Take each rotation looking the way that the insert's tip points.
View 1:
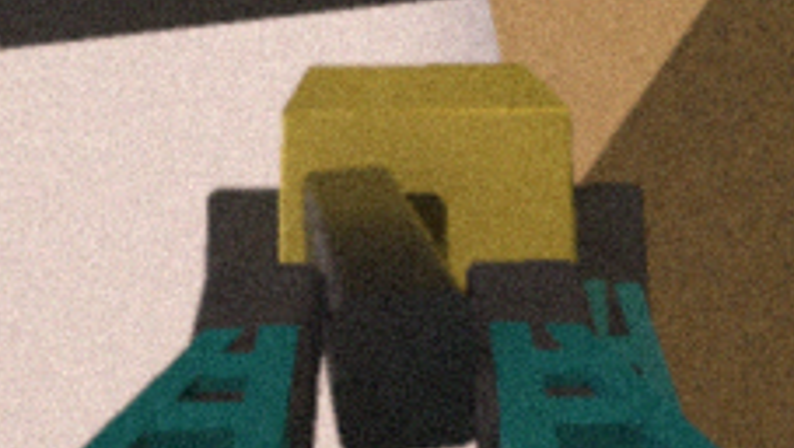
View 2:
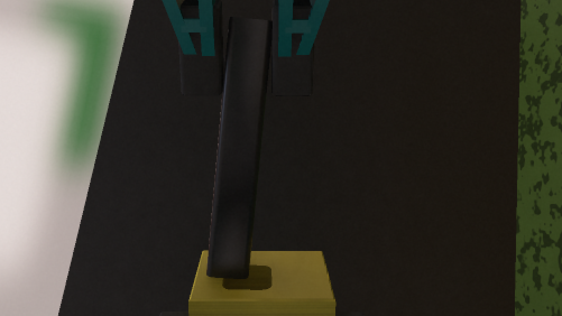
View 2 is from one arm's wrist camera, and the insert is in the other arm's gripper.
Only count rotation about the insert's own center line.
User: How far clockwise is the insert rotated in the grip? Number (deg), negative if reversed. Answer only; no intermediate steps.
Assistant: -3

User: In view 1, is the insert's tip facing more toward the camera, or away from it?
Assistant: Away
